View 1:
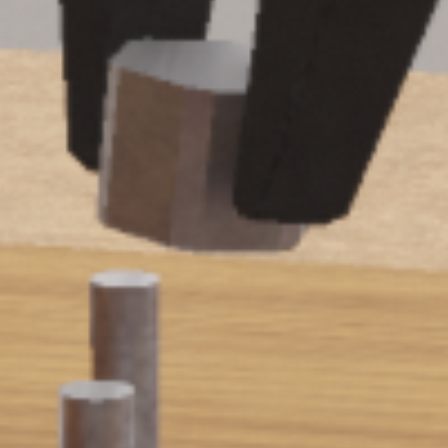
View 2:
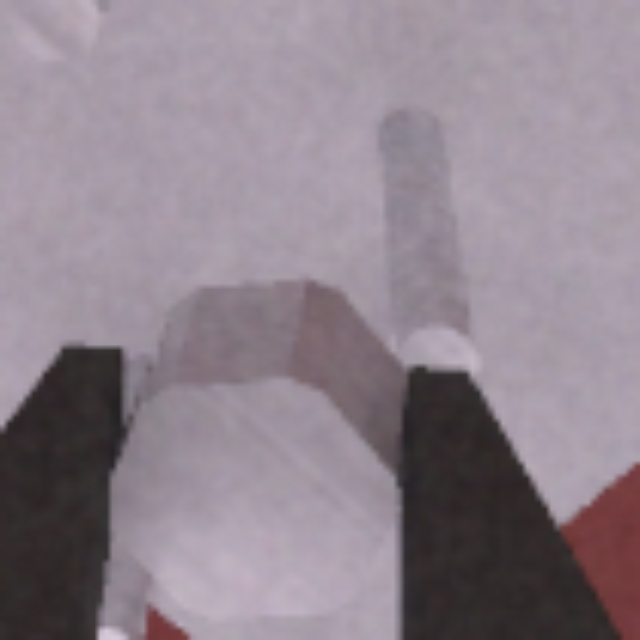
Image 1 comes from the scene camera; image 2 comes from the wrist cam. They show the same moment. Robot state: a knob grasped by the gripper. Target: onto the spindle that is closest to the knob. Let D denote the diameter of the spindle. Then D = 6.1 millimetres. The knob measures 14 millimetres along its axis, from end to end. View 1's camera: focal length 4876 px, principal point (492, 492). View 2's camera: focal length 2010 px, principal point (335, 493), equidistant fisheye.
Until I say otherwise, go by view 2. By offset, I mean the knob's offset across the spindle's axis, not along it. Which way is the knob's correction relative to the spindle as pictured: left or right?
Right
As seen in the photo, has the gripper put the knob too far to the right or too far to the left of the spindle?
It has put it too far to the left.
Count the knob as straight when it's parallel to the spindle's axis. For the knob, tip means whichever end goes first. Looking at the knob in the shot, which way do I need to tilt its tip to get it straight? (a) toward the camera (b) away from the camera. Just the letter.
b
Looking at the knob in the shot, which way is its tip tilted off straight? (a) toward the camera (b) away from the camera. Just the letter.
a
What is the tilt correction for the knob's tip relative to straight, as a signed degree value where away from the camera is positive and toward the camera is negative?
+3°
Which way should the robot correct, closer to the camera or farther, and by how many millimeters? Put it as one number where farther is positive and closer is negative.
+1.5 mm
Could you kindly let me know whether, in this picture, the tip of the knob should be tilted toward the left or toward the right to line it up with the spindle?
The tip should be tilted toward the left.
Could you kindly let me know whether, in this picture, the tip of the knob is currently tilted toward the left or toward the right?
The tip is tilted toward the right.
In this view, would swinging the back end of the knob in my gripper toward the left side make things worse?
Yes
